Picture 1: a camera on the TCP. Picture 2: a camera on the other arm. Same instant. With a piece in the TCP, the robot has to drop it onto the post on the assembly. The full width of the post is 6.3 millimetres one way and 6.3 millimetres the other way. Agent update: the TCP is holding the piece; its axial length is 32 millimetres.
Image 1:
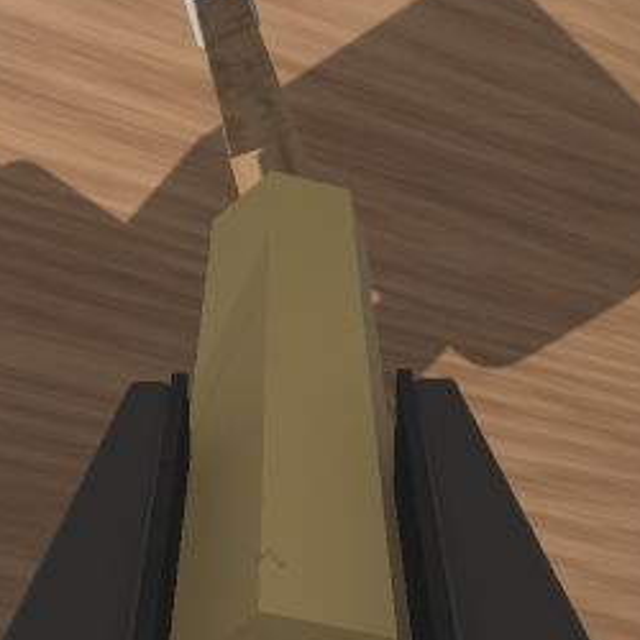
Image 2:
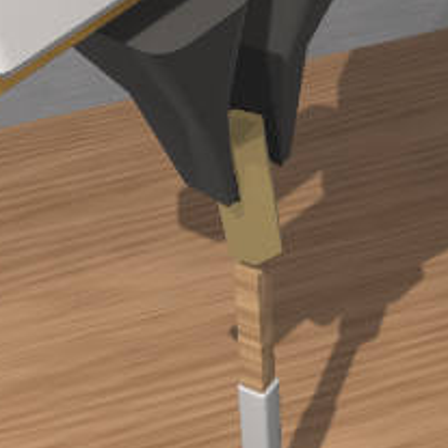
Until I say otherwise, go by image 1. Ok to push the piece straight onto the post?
Not yet. Swing the piece's back end 11.0° right, pivoting on its leading end. Shift the piece 1.4 mm toward the camera. Then slide it straight on.
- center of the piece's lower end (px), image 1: (290, 236)
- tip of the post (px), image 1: (273, 179)
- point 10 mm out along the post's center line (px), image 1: (296, 253)
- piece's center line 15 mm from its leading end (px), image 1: (291, 395)
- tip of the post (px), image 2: (251, 265)
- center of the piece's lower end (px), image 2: (256, 244)
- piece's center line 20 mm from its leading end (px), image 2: (242, 176)
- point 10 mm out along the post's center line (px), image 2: (249, 228)
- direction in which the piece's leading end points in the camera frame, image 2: [0.23, 0.67, 0.70]
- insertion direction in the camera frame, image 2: [0.12, 0.79, 0.60]
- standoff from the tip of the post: 6.1 mm
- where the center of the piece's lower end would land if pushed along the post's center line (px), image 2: (257, 267)
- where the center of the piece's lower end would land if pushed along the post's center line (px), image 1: (277, 192)
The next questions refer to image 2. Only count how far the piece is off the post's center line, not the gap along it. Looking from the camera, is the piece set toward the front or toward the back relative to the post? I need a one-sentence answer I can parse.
It is set toward the front.
